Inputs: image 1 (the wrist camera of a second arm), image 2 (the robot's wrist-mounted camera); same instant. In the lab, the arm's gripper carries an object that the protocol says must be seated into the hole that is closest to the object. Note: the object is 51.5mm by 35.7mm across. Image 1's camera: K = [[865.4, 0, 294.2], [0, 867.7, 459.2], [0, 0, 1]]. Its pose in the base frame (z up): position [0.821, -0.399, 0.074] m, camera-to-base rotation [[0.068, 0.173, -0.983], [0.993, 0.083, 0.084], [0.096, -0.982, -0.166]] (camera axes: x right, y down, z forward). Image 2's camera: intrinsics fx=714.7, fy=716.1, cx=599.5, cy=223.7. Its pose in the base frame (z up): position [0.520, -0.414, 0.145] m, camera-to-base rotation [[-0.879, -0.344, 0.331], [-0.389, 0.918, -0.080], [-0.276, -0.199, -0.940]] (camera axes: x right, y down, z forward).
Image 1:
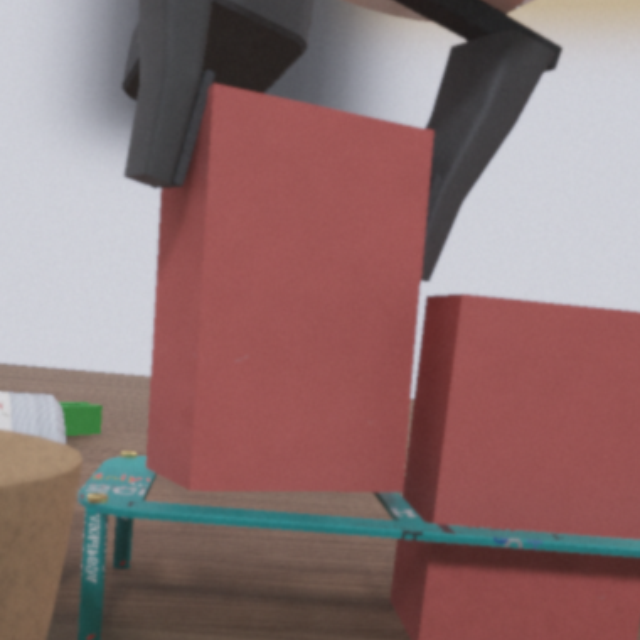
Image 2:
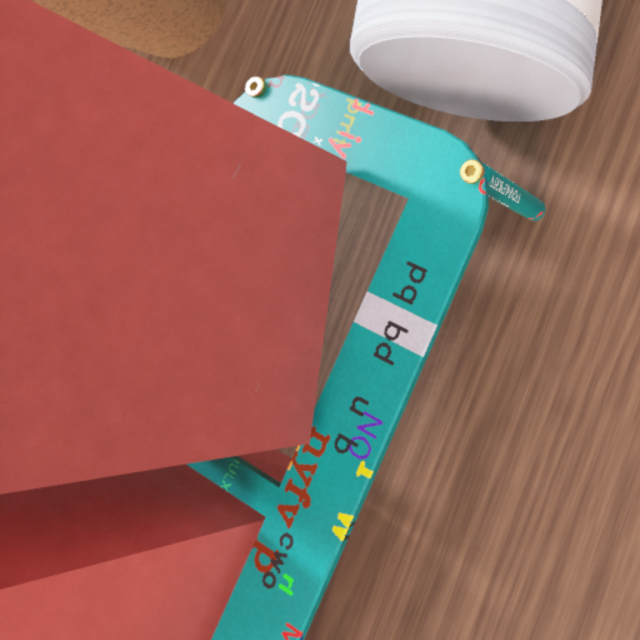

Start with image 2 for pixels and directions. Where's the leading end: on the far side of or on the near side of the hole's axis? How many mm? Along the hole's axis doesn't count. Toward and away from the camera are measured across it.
1.8 mm to the far side
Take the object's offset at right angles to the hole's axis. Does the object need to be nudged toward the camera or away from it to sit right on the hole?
Toward it
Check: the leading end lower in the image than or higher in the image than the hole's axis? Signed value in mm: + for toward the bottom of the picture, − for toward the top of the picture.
-0.4
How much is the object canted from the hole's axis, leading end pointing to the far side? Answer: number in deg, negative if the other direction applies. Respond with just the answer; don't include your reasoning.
4
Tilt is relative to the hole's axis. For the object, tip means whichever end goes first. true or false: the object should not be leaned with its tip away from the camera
true
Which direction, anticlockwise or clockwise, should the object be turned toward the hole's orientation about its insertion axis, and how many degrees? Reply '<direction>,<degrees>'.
clockwise,20
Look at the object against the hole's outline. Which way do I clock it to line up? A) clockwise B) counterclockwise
A
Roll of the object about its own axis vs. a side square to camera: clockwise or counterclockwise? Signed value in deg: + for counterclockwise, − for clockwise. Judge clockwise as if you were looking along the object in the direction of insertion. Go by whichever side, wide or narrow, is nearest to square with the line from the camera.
5
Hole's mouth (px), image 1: [269, 491]
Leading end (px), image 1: [270, 479]
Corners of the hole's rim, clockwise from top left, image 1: [158, 466], [371, 483], [400, 520], [141, 500]
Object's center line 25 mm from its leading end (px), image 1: [278, 374]
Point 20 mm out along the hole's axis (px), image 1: [276, 408]
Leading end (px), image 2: [244, 293]
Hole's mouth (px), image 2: [264, 298]
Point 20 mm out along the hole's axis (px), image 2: [177, 286]
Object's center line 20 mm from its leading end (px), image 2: [159, 280]
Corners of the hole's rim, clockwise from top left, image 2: [251, 132], [408, 198], [279, 487], [128, 391]
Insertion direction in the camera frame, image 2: [0.28, 0.20, 0.94]
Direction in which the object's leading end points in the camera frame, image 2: [0.21, 0.20, 0.96]
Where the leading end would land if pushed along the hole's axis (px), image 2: [257, 295]
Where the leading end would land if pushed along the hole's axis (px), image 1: [269, 493]
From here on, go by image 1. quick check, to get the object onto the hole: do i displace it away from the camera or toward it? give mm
away from the camera, 1.8 mm
